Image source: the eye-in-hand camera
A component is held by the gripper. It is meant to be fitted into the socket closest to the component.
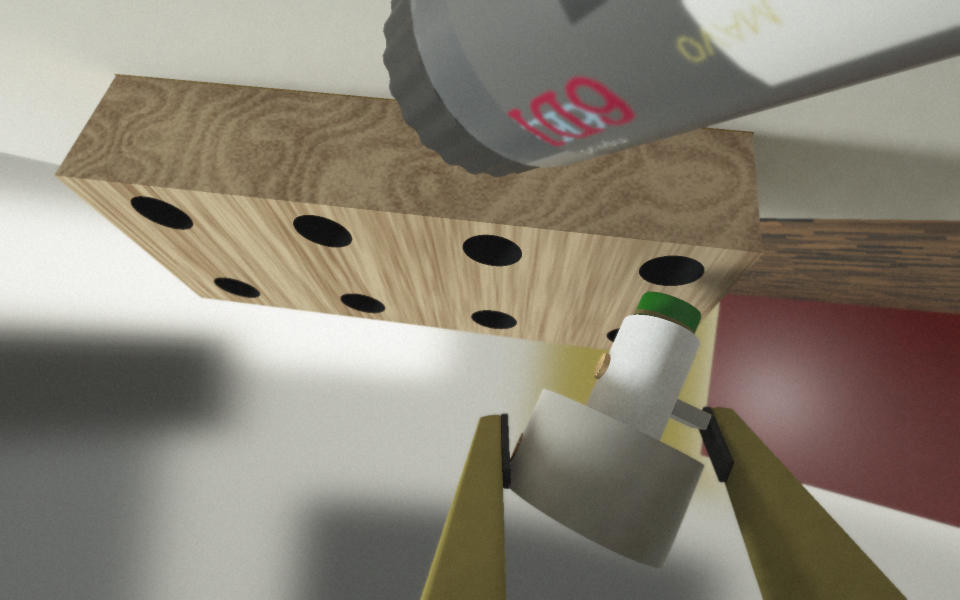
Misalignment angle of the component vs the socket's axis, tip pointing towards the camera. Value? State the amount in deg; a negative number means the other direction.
9

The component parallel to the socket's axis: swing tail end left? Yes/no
No

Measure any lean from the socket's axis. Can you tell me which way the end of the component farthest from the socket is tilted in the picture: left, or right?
Left

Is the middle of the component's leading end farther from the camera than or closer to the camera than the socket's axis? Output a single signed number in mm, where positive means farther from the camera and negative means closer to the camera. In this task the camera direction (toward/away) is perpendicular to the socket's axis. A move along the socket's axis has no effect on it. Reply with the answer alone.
0.0

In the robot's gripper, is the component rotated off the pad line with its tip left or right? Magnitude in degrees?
Right, 28°

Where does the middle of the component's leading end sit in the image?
(672, 304)

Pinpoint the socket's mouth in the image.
(671, 271)

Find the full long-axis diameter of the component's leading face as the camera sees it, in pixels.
60 px

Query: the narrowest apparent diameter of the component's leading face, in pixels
16 px

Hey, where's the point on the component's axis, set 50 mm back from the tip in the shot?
(588, 499)

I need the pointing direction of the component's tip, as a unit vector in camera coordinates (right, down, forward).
[0.44, -0.89, 0.14]

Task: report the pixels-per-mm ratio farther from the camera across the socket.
2.0

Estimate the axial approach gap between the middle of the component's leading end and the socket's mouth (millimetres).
9.2 mm

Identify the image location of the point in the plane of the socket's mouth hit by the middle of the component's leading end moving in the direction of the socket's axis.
(671, 271)

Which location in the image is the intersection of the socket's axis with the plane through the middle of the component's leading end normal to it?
(671, 304)

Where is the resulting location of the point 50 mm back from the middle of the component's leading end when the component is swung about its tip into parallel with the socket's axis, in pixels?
(673, 526)
